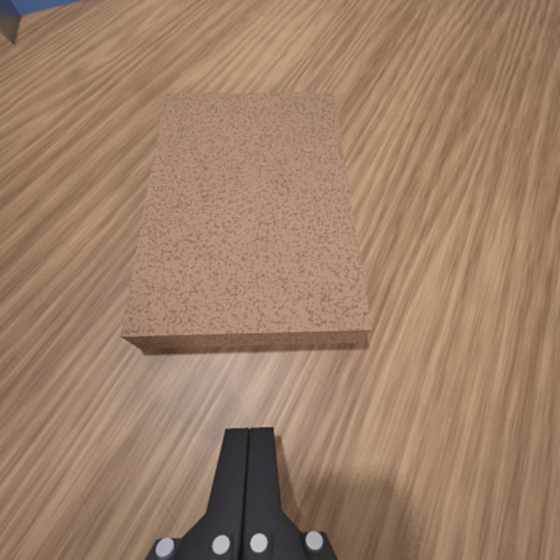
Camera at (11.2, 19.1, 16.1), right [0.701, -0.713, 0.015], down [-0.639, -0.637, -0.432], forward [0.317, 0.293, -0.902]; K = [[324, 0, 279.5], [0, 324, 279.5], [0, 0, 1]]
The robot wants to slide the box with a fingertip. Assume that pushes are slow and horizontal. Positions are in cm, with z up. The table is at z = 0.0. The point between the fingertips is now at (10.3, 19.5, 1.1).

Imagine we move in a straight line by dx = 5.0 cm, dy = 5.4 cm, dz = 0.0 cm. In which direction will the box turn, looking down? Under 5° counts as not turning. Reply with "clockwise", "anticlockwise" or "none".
none

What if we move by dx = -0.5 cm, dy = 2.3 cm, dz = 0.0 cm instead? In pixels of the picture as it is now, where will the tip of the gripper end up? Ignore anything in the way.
(206, 411)
